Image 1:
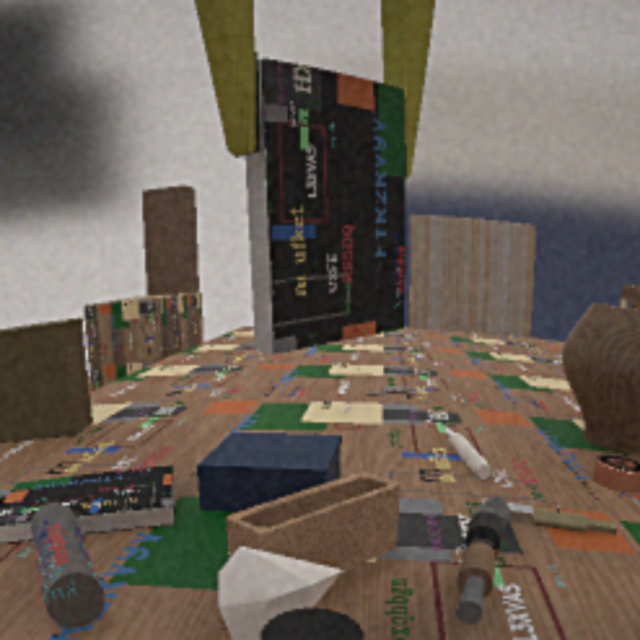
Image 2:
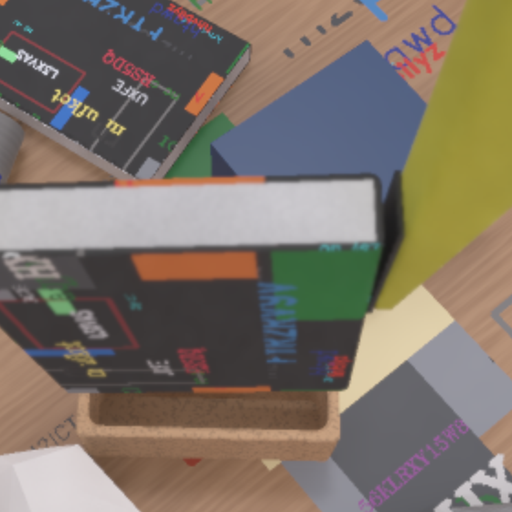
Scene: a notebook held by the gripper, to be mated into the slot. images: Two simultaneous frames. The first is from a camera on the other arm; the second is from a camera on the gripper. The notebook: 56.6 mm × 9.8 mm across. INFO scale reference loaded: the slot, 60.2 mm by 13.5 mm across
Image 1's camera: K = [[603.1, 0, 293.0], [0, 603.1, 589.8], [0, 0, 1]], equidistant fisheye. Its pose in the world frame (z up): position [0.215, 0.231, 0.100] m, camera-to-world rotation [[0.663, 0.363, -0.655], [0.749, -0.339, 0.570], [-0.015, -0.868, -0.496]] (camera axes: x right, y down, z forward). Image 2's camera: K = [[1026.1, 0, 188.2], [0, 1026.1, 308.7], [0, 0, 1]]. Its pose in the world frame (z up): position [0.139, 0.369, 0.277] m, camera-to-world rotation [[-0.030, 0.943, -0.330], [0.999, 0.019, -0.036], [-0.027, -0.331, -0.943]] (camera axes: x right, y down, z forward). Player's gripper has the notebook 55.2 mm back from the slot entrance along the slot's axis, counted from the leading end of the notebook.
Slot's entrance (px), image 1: x=319, y=498
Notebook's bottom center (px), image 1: x=335, y=337
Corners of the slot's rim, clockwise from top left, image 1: x=236, y=516, x=364, y=474, x=391, y=483, x=263, y=528
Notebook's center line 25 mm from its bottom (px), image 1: x=334, y=257
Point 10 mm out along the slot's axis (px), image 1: x=319, y=470
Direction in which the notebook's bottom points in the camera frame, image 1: [0.03, 0.82, 0.57]
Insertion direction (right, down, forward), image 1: [0.02, 0.87, 0.50]
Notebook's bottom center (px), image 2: x=204, y=367
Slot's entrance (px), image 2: x=208, y=400
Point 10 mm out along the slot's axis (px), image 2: x=207, y=390
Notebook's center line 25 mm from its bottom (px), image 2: x=192, y=335
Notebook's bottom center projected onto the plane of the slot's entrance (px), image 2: x=207, y=429
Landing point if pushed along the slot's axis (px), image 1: x=334, y=503
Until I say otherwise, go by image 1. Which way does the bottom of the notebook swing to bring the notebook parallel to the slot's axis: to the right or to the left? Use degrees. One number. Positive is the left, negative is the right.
+0.8
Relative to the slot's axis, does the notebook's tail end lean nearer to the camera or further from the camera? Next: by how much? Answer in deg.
5.0° nearer
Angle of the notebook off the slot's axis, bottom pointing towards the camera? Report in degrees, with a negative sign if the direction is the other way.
-5.0
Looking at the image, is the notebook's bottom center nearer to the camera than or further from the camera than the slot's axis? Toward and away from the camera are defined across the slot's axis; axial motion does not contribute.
Nearer
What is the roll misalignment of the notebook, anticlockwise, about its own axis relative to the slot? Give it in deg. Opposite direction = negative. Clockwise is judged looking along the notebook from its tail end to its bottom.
+0.8
